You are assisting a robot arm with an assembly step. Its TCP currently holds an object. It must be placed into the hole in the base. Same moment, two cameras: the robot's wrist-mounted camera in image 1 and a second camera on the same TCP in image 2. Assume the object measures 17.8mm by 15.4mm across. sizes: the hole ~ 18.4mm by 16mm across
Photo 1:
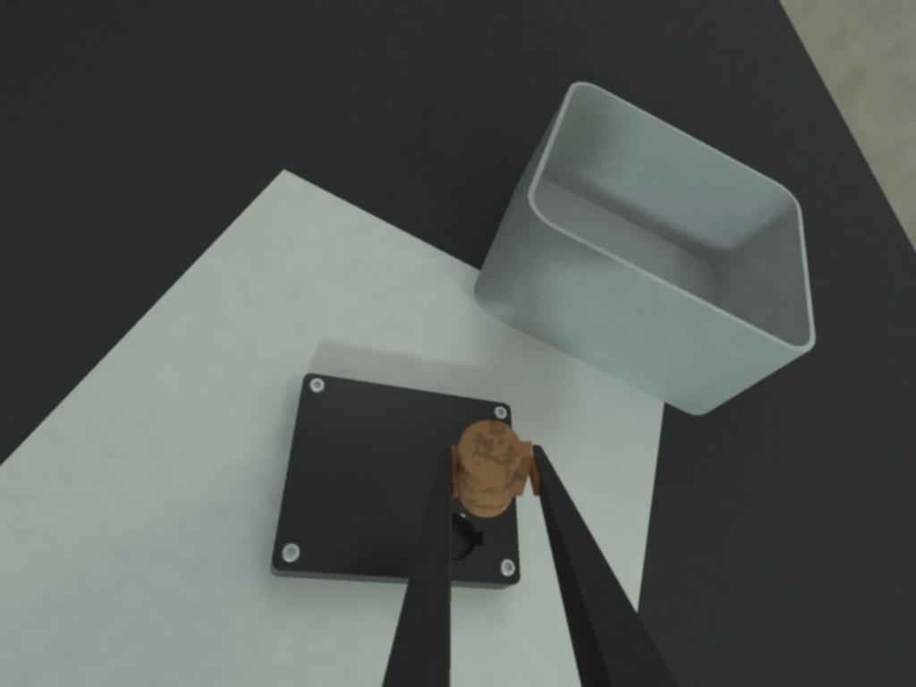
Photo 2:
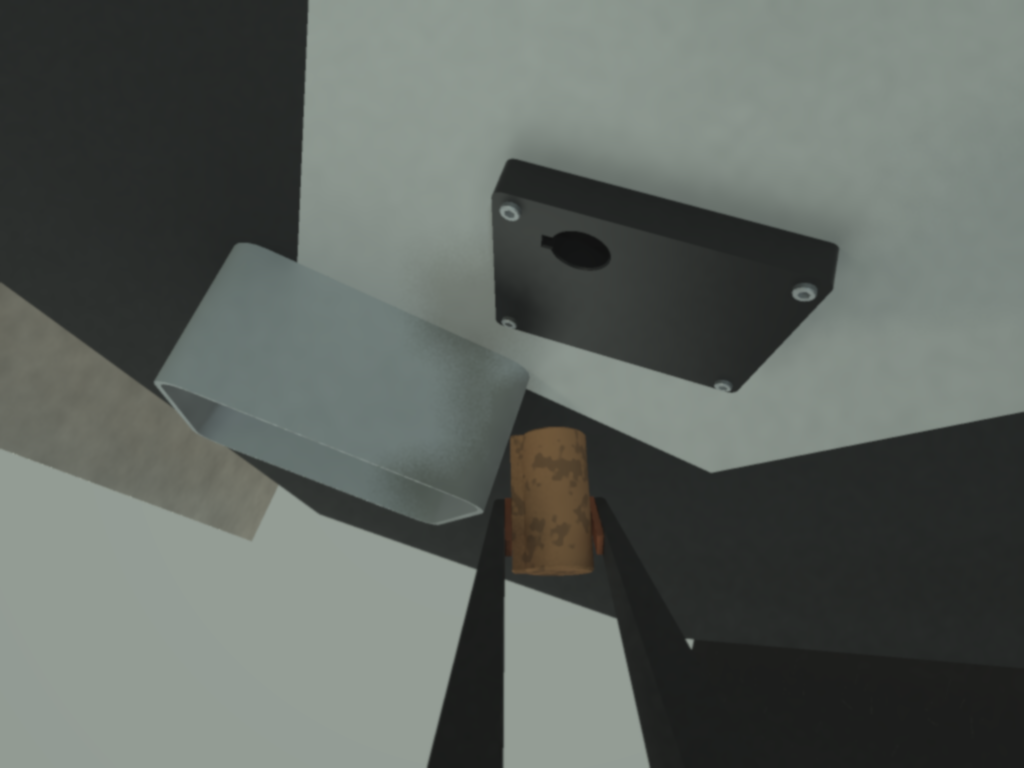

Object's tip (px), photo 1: (485, 490)
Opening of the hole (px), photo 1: (454, 535)
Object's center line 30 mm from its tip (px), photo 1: (489, 450)
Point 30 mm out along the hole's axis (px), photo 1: (484, 512)
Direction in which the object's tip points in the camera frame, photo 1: [0.01, 0.54, 0.84]
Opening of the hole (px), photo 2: (580, 251)
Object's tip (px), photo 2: (552, 436)
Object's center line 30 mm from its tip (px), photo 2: (558, 567)
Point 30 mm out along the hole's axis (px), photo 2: (547, 346)
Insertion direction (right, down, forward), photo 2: [0.31, -0.88, 0.36]
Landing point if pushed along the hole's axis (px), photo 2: (609, 258)
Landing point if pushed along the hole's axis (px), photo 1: (433, 534)
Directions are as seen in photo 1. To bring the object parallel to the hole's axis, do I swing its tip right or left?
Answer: Left
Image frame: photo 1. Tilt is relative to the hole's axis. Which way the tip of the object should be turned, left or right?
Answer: It should be turned to the left.
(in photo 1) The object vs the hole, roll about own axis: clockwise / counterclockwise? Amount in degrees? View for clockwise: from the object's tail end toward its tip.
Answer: Counterclockwise, 1°
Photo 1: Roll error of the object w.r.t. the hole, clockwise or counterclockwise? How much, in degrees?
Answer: Counterclockwise, 1°
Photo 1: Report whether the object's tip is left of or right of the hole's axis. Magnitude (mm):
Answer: Left, 8 mm
